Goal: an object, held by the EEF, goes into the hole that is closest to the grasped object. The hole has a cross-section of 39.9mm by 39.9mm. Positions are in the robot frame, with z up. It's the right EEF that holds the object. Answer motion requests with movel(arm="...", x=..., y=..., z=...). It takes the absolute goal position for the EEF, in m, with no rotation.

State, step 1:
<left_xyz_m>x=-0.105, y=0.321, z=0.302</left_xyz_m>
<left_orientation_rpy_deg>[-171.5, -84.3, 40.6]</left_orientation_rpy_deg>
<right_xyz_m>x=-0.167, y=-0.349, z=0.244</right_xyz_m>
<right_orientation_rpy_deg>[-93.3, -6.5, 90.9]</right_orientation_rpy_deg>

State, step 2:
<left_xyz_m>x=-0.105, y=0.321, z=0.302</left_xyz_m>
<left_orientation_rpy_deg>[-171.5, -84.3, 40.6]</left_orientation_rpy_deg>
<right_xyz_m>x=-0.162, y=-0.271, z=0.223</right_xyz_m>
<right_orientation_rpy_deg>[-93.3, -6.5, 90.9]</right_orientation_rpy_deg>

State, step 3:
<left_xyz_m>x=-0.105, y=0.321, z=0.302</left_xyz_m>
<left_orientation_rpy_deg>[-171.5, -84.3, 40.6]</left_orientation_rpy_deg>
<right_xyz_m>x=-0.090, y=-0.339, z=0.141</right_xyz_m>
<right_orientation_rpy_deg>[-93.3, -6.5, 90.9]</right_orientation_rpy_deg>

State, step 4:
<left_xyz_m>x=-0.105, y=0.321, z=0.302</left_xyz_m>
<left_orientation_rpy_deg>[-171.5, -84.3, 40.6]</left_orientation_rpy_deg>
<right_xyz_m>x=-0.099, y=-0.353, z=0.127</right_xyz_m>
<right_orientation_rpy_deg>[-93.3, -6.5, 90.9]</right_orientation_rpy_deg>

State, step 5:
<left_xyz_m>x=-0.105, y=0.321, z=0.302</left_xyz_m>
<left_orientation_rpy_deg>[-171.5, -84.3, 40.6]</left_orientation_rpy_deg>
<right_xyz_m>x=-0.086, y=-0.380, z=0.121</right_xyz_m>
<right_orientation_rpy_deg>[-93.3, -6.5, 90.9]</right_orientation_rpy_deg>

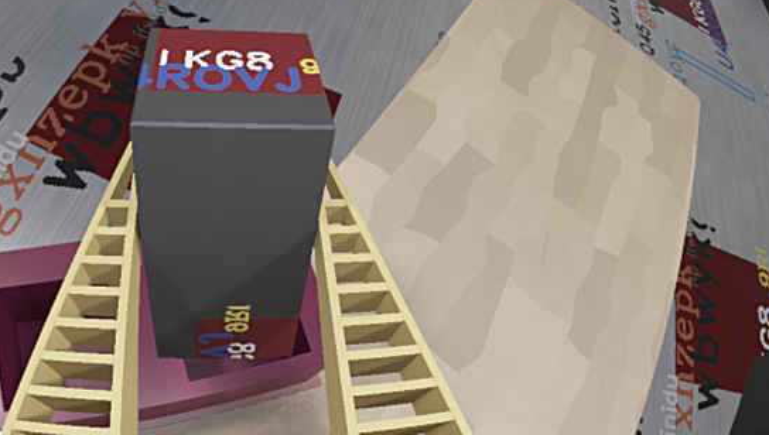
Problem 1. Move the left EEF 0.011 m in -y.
movel(arm="left", x=-0.105, y=0.310, z=0.302)
